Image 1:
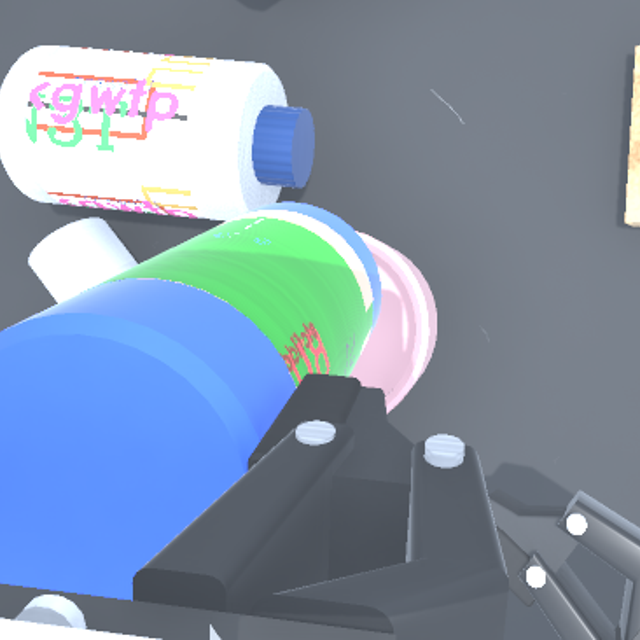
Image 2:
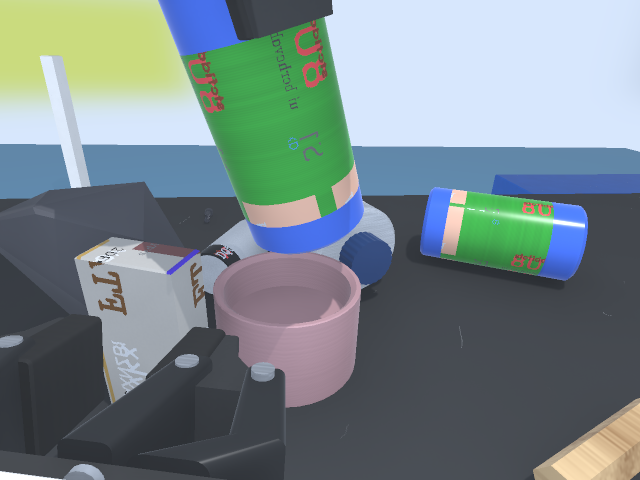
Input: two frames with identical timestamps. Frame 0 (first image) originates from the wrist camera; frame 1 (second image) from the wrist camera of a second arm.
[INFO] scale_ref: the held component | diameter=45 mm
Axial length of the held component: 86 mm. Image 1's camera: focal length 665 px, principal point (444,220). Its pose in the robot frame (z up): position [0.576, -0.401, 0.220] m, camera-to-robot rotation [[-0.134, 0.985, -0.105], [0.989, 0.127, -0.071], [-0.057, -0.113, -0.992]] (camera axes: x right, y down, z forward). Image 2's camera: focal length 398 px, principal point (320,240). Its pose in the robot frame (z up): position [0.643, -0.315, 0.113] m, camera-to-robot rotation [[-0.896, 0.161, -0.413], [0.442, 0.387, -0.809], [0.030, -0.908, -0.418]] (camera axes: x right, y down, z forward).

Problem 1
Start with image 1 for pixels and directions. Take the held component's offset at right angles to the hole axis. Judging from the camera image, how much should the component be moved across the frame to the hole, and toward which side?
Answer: 3.1 mm toward the right
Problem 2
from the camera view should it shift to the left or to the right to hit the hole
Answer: to the right
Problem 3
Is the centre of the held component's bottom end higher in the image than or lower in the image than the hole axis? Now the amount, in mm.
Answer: 11.4 mm higher
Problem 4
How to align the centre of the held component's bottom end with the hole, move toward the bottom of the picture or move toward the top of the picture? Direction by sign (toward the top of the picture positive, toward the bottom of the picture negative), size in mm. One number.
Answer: -11.4
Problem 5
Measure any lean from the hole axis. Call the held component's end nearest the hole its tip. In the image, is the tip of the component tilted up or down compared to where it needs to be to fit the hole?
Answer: up
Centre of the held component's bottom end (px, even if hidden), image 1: (295,288)
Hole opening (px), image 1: (326,329)
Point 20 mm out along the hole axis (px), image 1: (308,333)
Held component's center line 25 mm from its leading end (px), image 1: (260,321)
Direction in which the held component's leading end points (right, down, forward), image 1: [0.08, -0.19, 0.98]
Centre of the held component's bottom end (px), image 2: (308,222)
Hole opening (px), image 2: (288,282)
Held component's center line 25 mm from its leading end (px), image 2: (291,165)
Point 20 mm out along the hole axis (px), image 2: (287,236)
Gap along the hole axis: 22.3 mm
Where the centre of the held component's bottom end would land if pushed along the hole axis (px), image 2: (307,271)
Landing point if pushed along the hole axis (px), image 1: (316,289)
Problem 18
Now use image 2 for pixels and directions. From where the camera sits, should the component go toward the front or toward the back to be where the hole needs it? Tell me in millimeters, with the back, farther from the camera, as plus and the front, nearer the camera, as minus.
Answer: -8.6 mm
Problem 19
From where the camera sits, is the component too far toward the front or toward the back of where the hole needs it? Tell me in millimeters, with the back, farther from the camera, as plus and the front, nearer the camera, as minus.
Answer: +8.6 mm
